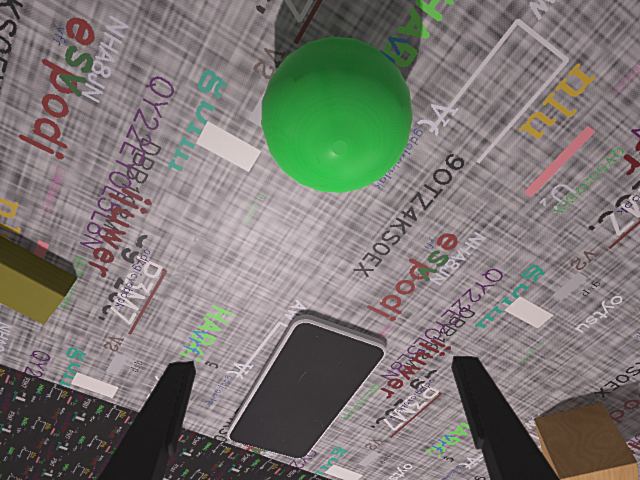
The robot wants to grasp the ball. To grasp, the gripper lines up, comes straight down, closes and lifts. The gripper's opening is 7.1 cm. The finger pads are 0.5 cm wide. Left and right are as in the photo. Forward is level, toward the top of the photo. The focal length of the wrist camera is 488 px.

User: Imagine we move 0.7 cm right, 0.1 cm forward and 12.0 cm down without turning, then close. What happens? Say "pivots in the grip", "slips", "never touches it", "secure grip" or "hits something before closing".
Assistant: slips

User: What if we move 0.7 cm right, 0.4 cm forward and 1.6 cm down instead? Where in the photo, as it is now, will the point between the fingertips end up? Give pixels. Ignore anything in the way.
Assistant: (346, 313)

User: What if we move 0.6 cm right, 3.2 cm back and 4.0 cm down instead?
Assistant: (337, 341)

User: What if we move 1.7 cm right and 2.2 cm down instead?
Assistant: (375, 309)

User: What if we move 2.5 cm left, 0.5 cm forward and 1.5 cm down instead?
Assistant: (238, 313)

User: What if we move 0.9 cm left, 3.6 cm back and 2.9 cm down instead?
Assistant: (297, 371)

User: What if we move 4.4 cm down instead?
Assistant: (321, 268)

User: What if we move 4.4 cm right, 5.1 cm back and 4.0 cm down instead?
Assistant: (430, 374)

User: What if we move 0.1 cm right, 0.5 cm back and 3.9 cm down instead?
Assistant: (323, 288)
